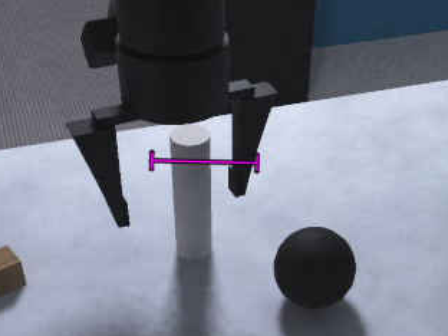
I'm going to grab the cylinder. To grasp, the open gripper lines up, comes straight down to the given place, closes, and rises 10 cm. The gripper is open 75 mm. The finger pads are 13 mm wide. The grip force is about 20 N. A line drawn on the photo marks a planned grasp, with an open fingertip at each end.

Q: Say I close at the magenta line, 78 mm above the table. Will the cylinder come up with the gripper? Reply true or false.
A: true
